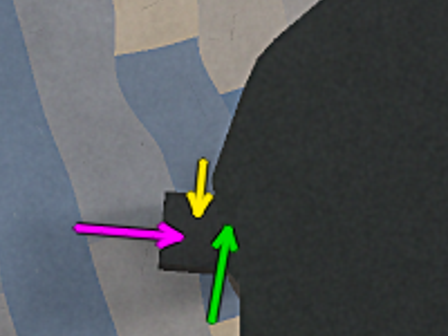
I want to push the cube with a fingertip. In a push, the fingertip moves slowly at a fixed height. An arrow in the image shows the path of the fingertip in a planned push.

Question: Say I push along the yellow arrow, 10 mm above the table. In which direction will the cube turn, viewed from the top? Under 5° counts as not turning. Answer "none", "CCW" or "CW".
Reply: none
